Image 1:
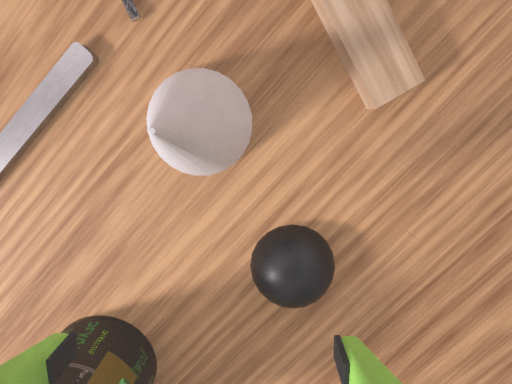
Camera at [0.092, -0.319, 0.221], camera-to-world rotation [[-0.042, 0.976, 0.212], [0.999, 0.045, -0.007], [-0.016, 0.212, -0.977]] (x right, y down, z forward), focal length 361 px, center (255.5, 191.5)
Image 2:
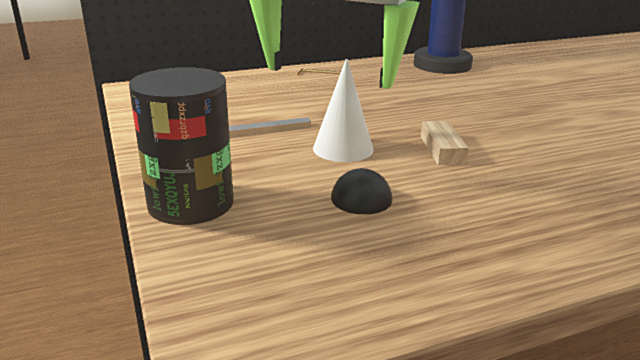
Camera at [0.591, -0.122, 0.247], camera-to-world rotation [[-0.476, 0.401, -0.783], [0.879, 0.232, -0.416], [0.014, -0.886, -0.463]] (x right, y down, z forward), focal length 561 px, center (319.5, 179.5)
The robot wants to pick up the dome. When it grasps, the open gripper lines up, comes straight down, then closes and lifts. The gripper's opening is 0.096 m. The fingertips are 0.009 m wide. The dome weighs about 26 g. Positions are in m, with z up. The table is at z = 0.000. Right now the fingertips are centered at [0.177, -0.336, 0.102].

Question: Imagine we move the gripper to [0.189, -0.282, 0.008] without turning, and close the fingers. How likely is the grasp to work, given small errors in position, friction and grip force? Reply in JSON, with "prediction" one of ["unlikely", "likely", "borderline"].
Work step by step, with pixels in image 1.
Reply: Open fingertips: [236, 272] and [388, 273]
Their height above the table: 0.008 m
Way in: clear.
The fingers overlap it by 0.019 m from their tips.
Width at the pads: 0.051 m
Once gripped, the pads press on it about 20° from head-on.
Weight: about 26 g
Center of mass: [293, 271], 0.002 m horizontally from the middle of where it's gripped
The pads can hold that.
Answer: {"prediction": "likely"}

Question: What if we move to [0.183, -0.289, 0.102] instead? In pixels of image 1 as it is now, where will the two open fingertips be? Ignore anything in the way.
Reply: [201, 362] and [456, 365]
